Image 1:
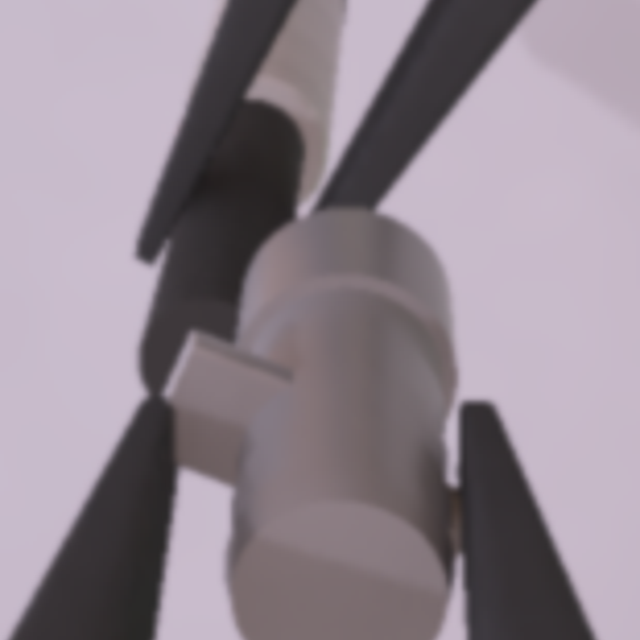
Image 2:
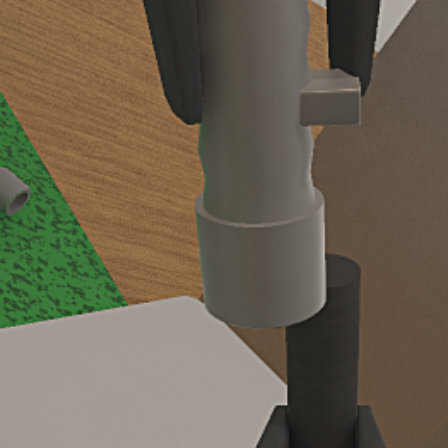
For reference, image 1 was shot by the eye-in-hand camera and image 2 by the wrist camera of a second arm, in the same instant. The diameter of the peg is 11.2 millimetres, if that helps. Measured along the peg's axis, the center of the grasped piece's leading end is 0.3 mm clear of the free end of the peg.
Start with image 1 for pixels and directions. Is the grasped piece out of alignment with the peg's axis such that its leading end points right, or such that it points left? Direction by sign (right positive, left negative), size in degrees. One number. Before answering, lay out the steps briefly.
Leading end at (346, 305)
30 mm back along its center line: (342, 471)
If it were straight, that would be at (334, 465)
The difference has a component of 8.5 px right
At about 14.67 px/mm, that's 8.5 / 14.67 = 0.6 mm
Its back end leans asin(0.6 / 30) = 1° that way, so its leading end points left
=> -1
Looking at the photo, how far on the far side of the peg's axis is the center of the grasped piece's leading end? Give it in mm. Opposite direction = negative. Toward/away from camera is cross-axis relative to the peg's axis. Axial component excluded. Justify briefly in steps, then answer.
Image 1: leading end at (346, 305), peg at (206, 363)
Image 2: leading end at (265, 300), peg at (322, 270)
Let g be the gap along the axis, d the offset away from image 1's camera, and s the offset to the right in image 1
s ≈ 10.5 mm
In image 1 it looks -6.8 mm out along the axis: 0.39 g + 0.92 d - 0.06 s = -6.8
In image 2 it looks -4.1 mm out along the axis: 0.89 g + 0.43 d - 0.14 s = -4.1
Solving: g = 0.4 mm, d = -6.9 mm
=> -6.9
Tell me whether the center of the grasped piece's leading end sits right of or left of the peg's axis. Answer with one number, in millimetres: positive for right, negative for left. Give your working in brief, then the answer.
Leading end at (346, 305), peg at (206, 363)
Gap along the axis ≈ 0.3 mm
Pushed straight on, it lands at (347, 303)
Its miss has a component of 130.7 px right
Scale that way ≈ 12.47 px/mm
Offset = 130.7 / 12.47 = 10.5 mm
=> 10.5
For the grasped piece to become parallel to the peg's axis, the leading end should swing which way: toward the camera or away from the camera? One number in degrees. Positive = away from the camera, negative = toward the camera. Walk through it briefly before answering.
If it were straight, the grasped piece would be seen about 21° from end-on
It's seen about 22° from end-on
Its back end leans 22 - 21 = 1° away from the camera, so its leading end points toward the camera
=> 1
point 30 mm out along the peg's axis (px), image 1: (171, 530)
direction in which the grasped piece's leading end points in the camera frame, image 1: [0.03, -0.42, 0.91]
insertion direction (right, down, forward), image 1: [0.04, -0.40, 0.91]
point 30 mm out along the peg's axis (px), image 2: (322, 59)
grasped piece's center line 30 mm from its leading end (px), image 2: (251, 78)
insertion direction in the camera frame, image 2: [-0.01, 0.82, 0.57]
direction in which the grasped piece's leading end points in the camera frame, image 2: [0.01, 0.83, 0.56]
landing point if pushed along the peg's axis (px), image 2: (265, 302)
